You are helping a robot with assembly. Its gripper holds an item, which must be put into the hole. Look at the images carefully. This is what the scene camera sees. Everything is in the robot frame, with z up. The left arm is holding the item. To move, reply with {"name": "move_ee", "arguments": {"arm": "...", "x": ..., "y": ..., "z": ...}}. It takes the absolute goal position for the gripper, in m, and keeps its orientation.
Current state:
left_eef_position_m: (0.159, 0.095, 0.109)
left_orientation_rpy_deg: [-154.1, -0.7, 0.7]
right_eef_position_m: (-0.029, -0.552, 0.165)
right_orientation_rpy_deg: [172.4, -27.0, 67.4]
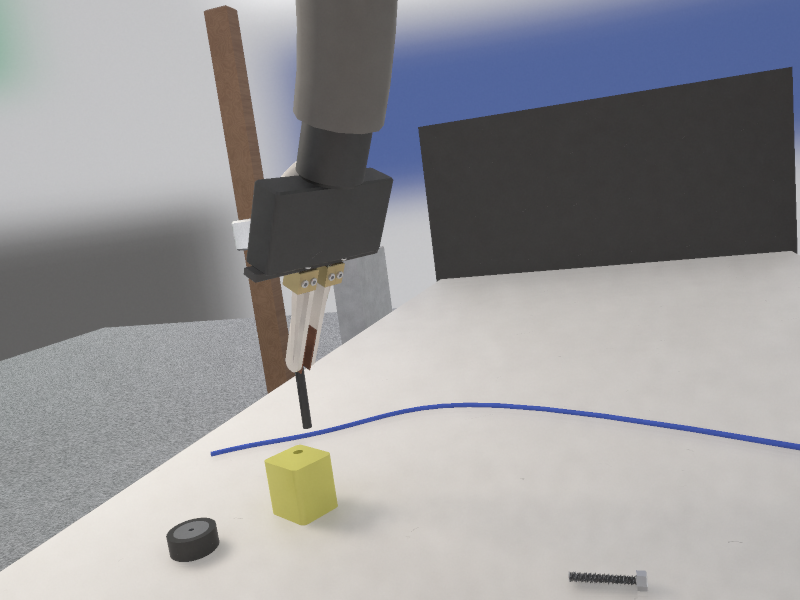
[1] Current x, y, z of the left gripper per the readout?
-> (0.159, 0.095, 0.109)
